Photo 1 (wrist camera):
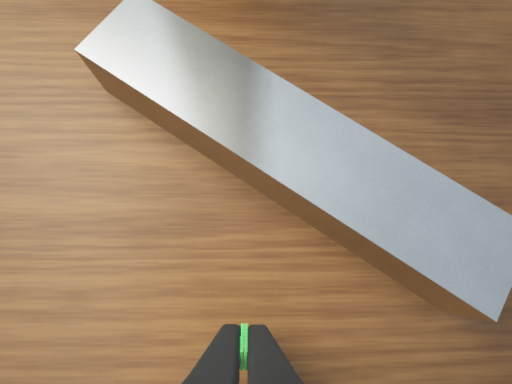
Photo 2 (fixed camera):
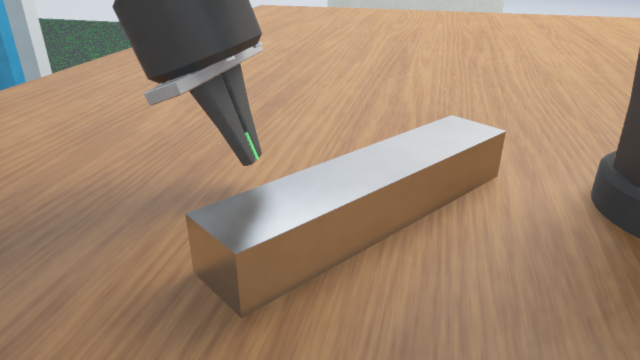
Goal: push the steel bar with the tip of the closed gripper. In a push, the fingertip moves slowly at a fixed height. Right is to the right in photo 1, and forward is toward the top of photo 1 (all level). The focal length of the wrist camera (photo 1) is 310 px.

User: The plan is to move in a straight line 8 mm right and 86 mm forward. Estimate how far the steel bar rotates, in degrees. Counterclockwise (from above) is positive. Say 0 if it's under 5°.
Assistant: -9

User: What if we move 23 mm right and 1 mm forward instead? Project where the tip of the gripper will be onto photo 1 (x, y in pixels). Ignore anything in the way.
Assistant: [310, 329]

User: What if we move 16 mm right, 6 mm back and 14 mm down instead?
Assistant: [286, 343]

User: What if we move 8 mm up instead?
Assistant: [244, 336]

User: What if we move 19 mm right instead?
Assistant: [298, 331]

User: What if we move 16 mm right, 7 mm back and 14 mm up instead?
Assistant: [297, 363]

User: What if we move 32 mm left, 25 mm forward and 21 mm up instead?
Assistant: [135, 253]

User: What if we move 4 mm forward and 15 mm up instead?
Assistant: [242, 326]
